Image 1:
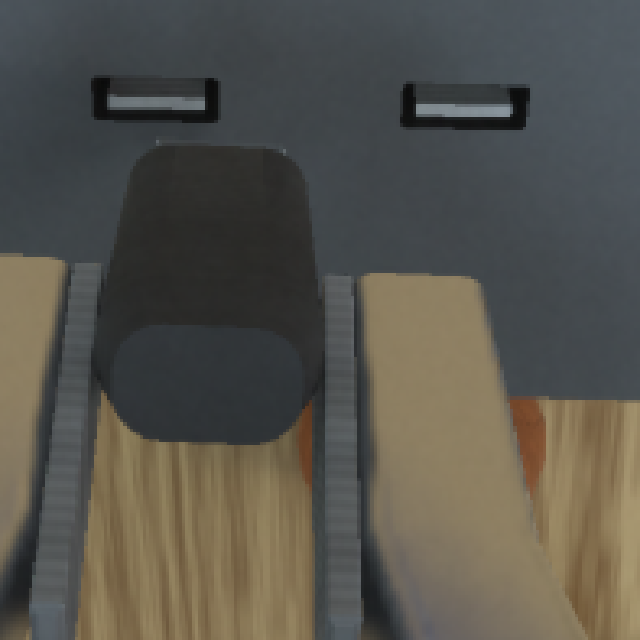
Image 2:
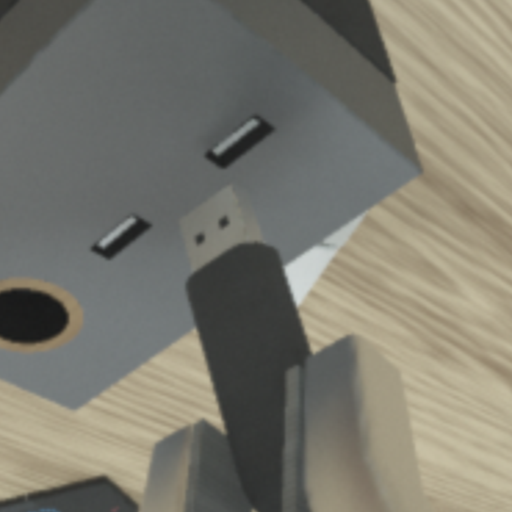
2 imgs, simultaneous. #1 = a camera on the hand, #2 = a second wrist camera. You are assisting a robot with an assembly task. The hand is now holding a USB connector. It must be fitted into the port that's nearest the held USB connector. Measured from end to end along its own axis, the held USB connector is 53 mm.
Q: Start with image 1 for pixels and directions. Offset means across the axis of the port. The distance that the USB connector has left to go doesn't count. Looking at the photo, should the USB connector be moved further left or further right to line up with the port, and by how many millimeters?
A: Further left, 6.8 mm
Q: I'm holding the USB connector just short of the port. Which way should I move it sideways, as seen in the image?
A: Left.
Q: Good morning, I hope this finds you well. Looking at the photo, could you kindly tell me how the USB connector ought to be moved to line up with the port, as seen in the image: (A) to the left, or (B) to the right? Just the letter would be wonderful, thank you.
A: A
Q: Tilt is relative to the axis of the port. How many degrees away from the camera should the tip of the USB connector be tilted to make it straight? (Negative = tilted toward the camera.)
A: -16°
